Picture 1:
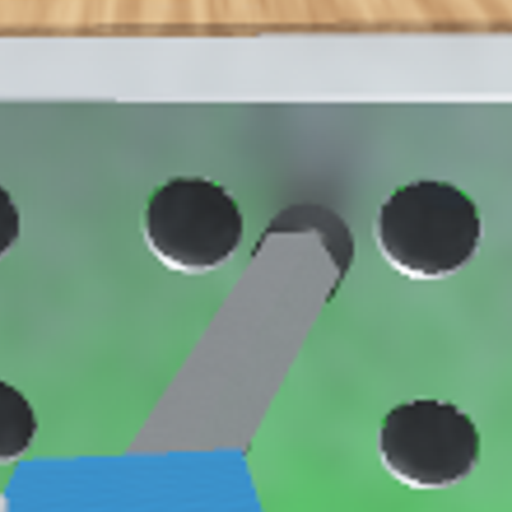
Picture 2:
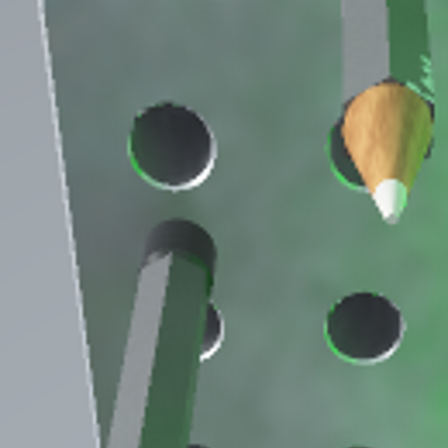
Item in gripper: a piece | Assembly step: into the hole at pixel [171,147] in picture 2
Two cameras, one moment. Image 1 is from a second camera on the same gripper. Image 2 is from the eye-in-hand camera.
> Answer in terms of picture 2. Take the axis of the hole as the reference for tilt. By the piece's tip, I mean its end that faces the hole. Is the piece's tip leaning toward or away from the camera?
It's leaning toward the camera.

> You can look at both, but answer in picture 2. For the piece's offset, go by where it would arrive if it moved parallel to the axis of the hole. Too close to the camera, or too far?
Too far.

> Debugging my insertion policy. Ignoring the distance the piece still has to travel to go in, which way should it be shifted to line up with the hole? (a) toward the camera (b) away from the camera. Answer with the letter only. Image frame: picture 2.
a

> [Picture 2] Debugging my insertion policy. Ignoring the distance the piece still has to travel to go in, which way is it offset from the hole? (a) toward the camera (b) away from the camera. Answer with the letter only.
b

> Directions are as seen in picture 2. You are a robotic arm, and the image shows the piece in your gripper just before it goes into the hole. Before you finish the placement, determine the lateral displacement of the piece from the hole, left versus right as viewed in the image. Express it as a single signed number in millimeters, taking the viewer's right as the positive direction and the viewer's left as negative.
+3 mm
